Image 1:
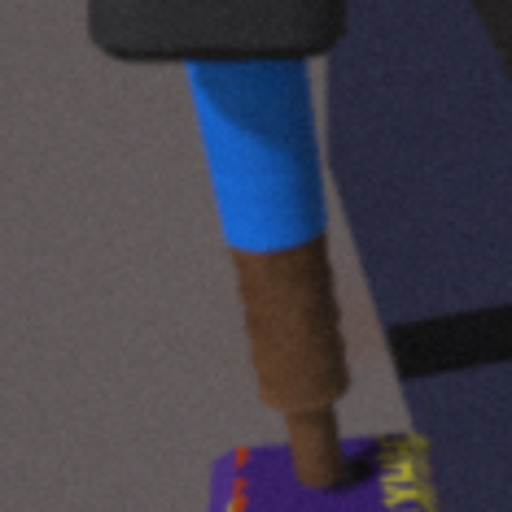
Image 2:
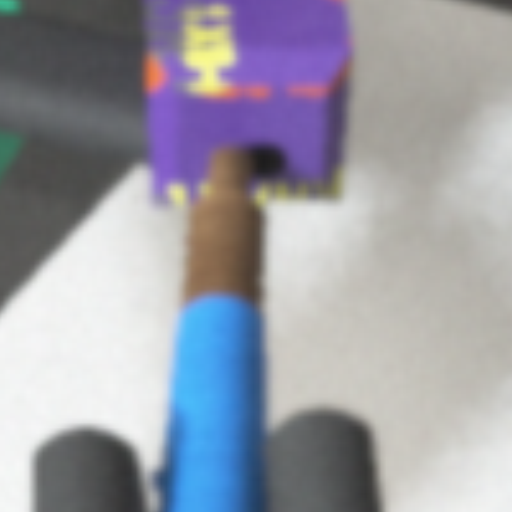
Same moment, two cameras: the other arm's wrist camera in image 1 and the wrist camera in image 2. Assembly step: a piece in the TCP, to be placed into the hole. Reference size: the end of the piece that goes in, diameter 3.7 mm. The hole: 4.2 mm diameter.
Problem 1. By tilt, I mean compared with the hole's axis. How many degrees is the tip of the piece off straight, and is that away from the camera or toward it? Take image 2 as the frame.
3°, away from the camera
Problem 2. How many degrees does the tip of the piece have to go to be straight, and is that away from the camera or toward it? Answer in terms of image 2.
3°, toward the camera
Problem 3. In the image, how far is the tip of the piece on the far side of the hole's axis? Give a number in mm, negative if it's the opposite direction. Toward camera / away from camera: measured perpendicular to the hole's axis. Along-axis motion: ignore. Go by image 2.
-1.9
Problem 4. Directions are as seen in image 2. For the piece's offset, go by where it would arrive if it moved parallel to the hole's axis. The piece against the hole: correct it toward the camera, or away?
away
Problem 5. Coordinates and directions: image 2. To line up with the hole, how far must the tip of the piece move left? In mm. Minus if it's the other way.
-2.8
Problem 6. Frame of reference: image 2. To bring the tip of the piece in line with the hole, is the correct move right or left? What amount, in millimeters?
right, 2.8 mm
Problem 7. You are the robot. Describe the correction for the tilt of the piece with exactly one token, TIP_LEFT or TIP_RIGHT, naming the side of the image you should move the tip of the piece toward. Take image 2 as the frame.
TIP_LEFT
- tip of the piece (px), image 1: (321, 473)
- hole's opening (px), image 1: (344, 471)
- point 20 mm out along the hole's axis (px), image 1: (318, 226)
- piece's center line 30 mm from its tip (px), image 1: (252, 94)
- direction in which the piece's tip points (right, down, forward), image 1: [0.13, 0.85, 0.50]
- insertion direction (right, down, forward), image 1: [0.08, 0.90, 0.43]
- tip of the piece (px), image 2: (230, 160)
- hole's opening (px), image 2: (263, 160)
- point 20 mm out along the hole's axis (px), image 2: (279, 332)
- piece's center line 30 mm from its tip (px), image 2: (216, 422)
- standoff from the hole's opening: 1.7 mm
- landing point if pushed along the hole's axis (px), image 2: (229, 147)
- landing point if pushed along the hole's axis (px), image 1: (323, 493)
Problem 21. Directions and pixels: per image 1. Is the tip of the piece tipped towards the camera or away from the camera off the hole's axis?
away
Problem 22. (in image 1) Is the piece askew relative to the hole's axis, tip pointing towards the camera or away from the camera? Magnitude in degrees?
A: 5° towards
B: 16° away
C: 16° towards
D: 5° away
D
